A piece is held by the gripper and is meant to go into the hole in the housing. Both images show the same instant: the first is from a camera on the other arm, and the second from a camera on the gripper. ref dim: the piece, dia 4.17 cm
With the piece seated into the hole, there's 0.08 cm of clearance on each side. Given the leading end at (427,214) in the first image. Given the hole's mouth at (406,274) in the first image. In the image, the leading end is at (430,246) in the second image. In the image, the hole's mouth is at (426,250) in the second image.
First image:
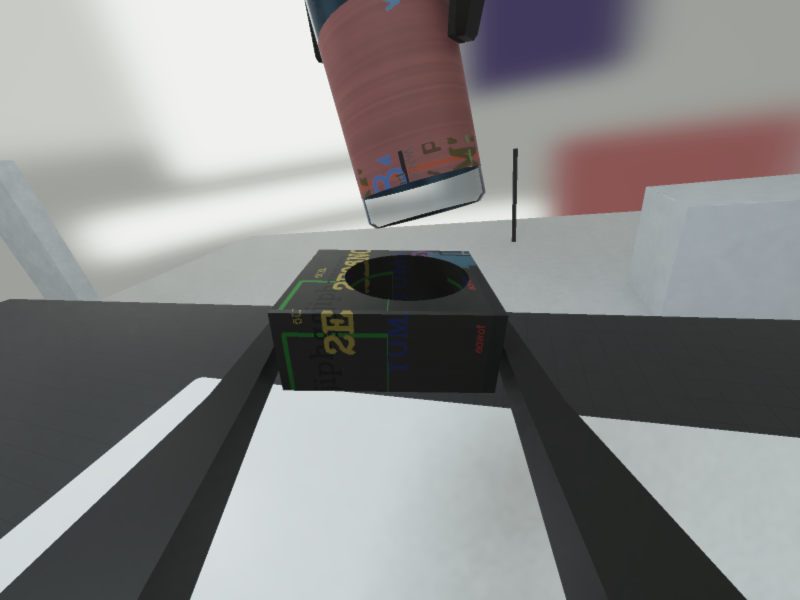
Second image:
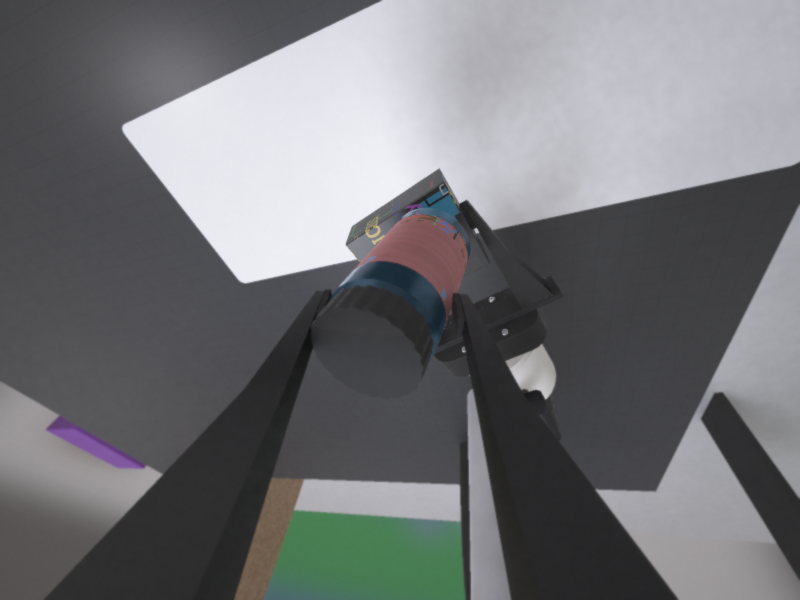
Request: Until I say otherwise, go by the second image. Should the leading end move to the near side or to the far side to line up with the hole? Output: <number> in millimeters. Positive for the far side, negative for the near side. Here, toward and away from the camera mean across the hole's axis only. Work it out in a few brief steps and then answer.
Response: The second image: leading end at (430,246), hole at (426,250)
The first image: leading end at (427,214), hole at (406,274)
Let g be the gap along the axis, d the offset away from the second image's camera, and s the offset to the right in the second image
s ≈ 2.3 mm
In the second image it looks -1.9 mm out along the axis: 0.46 g + 0.89 d - 0.01 s = -1.9
In the first image it looks 21.2 mm out along the axis: 0.93 g - 0.33 d - 0.15 s = 21.2
Solving: g = 18.9 mm, d = -11.9 mm
Final answer: 11.9
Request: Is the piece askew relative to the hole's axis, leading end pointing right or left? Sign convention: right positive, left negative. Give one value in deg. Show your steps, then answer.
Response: Leading end at (430,246)
50 mm back along its center line: (398,300)
If it were straight, that would be at (437,303)
The difference has a component of 39.2 px left
At about 2.53 px/mm, that's 39.2 / 2.53 = 15.5 mm
Its rear end leans asin(15.5 / 50) = 18° that way, so its leading end points right
Final answer: 18
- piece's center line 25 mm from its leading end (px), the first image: (409,139)
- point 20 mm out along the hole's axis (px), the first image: (407,216)
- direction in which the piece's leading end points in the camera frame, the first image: [0.26, 0.93, 0.26]
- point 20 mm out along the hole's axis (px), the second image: (428,267)
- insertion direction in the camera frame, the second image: [0.02, -0.59, 0.81]
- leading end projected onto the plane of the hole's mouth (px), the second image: (428,231)
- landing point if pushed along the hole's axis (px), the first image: (424,264)
